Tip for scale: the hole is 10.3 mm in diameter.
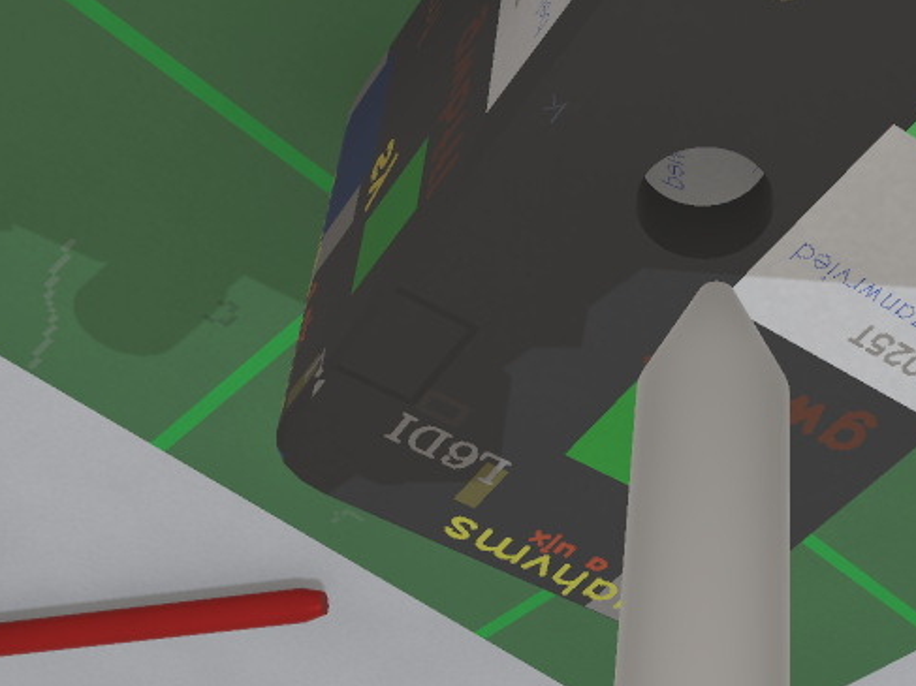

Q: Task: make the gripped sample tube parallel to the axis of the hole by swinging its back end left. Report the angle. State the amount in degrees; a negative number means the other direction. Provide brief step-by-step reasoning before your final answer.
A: Tip at (716, 294)
20 mm back along its center line: (707, 541)
If it were straight, that would be at (723, 523)
The difference has a component of 16.4 px left
At about 17.31 px/mm, that's 16.4 / 17.31 = 0.9 mm
Its back end leans asin(0.9 / 20) = 3° that way, so its tip points right
Answer: -3
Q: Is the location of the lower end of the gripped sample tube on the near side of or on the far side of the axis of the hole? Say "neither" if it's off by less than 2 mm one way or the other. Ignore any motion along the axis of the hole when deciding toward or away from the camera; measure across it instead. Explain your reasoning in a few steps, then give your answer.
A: Tip at (716, 294), hole at (704, 204)
Gap along the axis ≈ 15.2 mm
Pushed straight in, it lands at (712, 155)
Its miss has a component of 49.2 px to the near side
Scale that way ≈ 11.23 px/mm
Offset = 49.2 / 11.23 = 4.4 mm
Answer: Near side
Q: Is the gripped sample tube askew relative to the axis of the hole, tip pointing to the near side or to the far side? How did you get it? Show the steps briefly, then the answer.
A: If it were straight, the gripped sample tube would be seen about 41° from end-on
It's seen about 46° from end-on
Its back end leans 46 - 41 = 5° to the far side, so its tip points to the near side
Answer: Near side
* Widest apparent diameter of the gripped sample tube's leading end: 36 px
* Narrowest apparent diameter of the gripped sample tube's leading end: 26 px
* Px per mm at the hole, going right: 13.5
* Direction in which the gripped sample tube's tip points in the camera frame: [0.04, -0.81, 0.59]
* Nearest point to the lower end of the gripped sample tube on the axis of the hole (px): (707, 344)
